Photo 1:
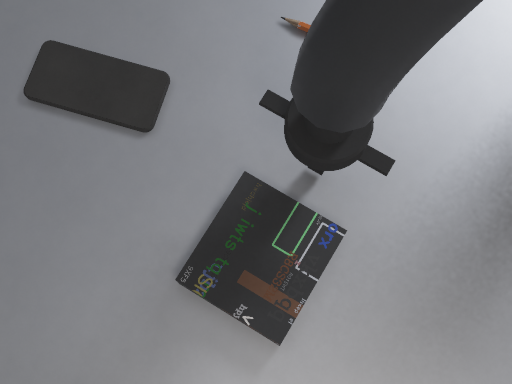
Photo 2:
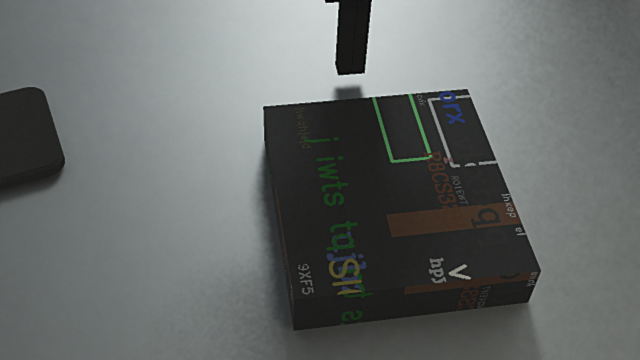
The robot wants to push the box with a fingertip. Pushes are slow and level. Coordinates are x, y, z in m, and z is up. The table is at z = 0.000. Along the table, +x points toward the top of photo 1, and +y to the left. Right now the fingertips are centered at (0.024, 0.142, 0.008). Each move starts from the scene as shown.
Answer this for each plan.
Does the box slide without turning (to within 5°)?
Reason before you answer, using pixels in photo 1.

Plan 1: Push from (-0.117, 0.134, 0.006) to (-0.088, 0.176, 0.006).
Center of mass: (261, 257)
Path: (328, 302) to (285, 273)
Looking along the push, its line passes 0.001 m right of the center of mass.
That leaves almost no lever to turn it.
Answer: Yes

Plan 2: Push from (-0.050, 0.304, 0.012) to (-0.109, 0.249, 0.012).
Center of mass: (261, 257)
Path: (159, 236) to (212, 294)
Looking along the push, its line passes 0.061 m right of the center of mass.
Pushing on the right turns it counterclockwise.
Answer: No

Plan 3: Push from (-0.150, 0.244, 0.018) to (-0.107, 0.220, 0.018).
Center of mass: (261, 257)
Path: (216, 336) to (241, 291)
The line of the push goes through the center of mass.
That leaves almost no lever to turn it.
Answer: Yes

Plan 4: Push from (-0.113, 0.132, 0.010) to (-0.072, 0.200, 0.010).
Center of mass: (261, 257)
Path: (330, 299) to (262, 258)
The line of the push goes through the center of mass.
That leaves almost no lever to turn it.
Answer: Yes

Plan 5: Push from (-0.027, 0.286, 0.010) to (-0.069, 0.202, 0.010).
Center of mass: (261, 257)
Path: (177, 214) to (259, 255)
Looking along the push, its line passes 0.002 m left of the center of mass.
That leaves almost no lever to turn it.
Answer: Yes
